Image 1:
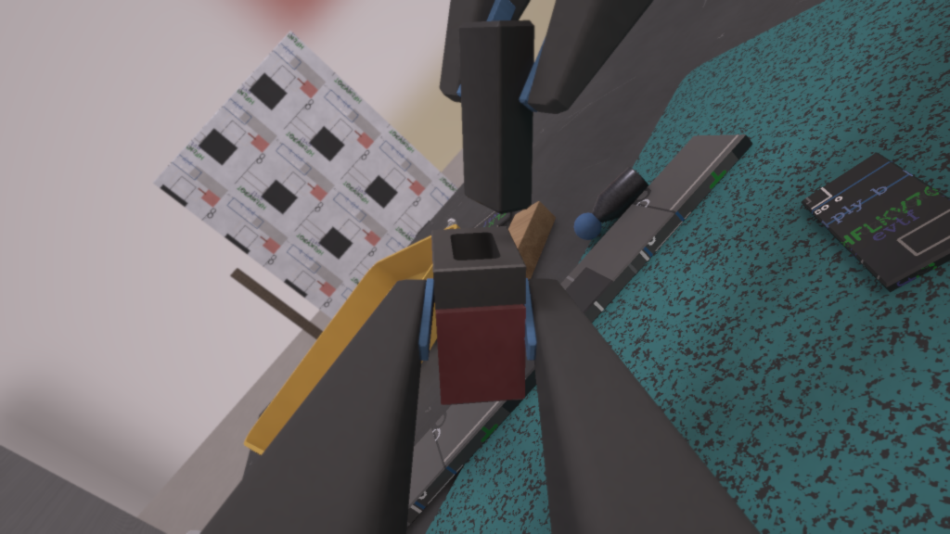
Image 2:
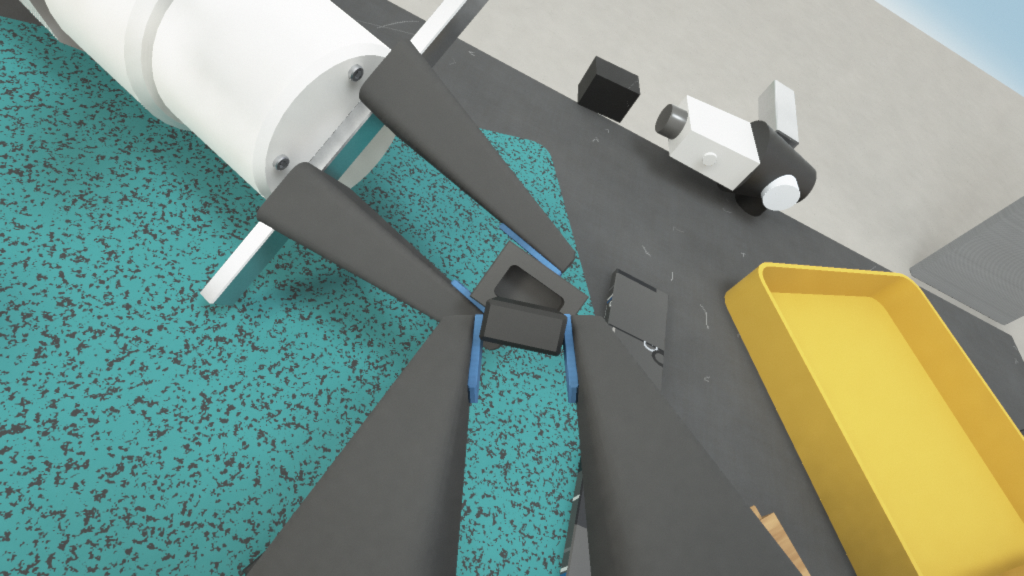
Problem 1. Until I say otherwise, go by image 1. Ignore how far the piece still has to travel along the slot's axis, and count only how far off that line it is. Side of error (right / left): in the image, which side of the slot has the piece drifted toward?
Right
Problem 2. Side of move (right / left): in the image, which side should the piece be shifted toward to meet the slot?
Left
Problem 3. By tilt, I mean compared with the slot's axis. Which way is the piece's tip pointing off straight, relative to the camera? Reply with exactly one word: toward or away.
away
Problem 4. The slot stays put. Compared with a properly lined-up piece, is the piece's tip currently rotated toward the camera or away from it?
The tip is rotated 2° away from the camera.
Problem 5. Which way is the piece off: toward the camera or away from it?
Away from the camera, 2 mm.
